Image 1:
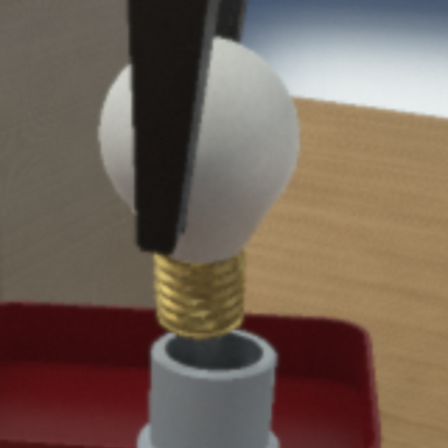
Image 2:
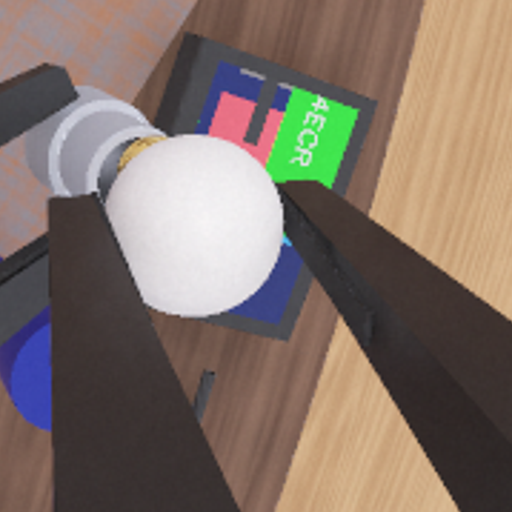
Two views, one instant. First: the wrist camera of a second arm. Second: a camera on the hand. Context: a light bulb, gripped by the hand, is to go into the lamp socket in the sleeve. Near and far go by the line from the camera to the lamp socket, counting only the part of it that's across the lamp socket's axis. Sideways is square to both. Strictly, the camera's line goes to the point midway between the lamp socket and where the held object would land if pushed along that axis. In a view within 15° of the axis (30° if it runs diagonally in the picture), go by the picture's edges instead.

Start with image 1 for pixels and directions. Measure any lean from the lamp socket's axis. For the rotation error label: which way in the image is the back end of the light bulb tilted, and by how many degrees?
Left, 1.8°
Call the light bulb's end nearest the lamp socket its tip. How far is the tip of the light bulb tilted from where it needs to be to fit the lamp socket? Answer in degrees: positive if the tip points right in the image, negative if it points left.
+1.8°
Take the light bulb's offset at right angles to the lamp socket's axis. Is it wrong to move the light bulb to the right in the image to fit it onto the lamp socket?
No
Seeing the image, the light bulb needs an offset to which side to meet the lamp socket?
The right
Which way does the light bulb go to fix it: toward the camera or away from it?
Toward the camera, 1.3 mm.
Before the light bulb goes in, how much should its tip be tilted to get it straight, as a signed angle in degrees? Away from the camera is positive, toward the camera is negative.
-12.6°
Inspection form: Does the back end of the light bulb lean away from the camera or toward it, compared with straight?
The back end leans 12.6° toward the camera.
